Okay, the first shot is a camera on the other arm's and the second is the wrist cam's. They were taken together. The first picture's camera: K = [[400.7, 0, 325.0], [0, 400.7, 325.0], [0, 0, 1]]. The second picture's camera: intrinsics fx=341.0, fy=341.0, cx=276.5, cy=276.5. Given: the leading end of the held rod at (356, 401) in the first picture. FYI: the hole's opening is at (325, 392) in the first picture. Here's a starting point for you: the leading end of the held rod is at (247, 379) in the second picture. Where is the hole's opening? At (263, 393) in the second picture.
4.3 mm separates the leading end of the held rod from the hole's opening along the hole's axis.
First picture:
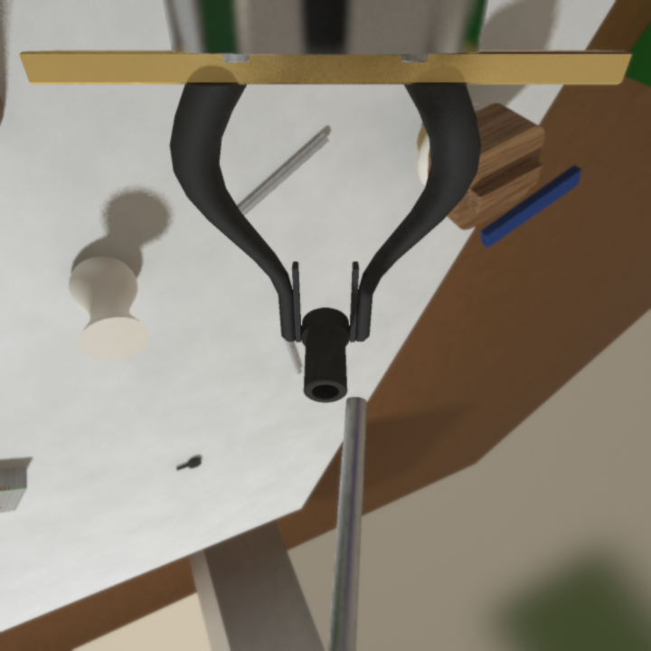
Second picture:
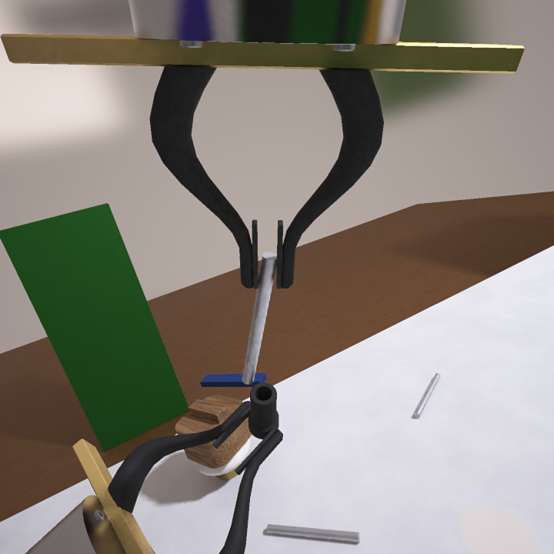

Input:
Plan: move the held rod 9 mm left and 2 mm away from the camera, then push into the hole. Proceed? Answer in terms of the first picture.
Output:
Not yet. Tilt the held rod's rear end 6 deg right and 6 deg toward the camera, pivoting on its tip. Then make that move, and slide it straight in.
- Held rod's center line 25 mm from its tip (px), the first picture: (351, 491)
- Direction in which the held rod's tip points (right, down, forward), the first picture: [0.10, -0.82, 0.56]
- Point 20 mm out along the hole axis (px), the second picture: (263, 366)
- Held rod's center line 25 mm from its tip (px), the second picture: (254, 344)
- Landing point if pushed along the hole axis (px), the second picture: (248, 384)
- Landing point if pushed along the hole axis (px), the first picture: (355, 388)
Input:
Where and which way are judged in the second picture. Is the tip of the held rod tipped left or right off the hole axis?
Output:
Left
